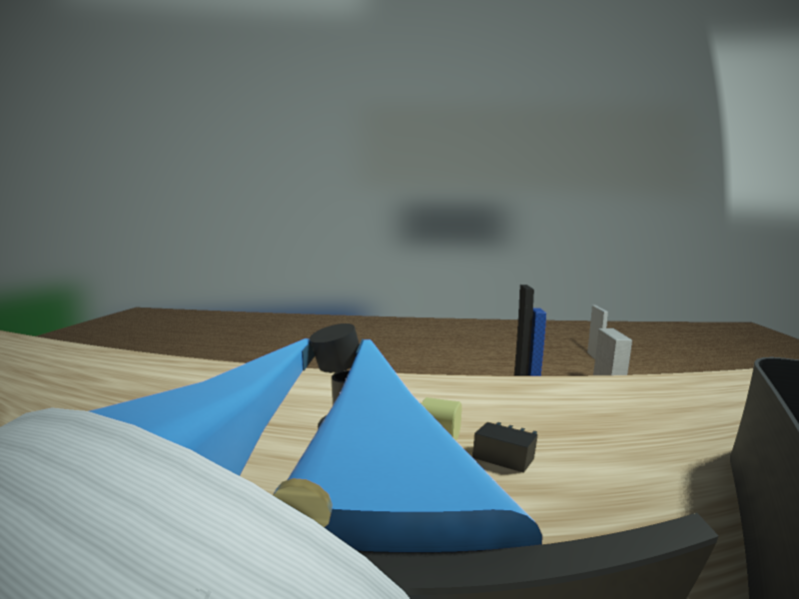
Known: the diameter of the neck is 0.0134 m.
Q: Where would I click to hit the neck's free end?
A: (349, 375)

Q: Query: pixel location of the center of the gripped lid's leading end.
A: (340, 362)

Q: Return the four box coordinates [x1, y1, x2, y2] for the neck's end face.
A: [330, 369, 367, 382]

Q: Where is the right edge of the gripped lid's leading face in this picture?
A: (362, 357)

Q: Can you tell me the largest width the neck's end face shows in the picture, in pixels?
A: 37 px

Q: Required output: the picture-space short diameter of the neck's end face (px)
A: 13 px

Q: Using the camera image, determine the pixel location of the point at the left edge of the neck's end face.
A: (330, 376)

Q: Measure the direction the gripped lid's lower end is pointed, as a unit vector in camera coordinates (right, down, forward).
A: [0.21, 0.94, 0.28]

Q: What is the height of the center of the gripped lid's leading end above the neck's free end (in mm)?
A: 3.7 mm

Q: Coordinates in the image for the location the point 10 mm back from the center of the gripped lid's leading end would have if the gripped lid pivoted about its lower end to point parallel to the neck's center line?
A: (339, 336)

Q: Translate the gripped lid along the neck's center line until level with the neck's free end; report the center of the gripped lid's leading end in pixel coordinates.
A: (341, 371)

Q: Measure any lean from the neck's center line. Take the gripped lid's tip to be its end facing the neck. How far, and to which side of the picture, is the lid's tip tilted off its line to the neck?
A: 13° to the right

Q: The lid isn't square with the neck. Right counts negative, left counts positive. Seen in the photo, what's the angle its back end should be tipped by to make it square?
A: -13°

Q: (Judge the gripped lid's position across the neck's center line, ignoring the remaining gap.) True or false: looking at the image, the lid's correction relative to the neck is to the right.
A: True

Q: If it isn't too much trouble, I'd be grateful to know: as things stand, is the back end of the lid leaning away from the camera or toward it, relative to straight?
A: Toward

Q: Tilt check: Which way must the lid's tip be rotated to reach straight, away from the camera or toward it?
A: The tip must be rotated 5° toward the camera.

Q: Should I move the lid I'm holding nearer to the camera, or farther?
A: I should move it nearer.

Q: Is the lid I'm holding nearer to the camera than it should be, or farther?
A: It's farther than it should be.

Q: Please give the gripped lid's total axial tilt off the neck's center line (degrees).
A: 14°
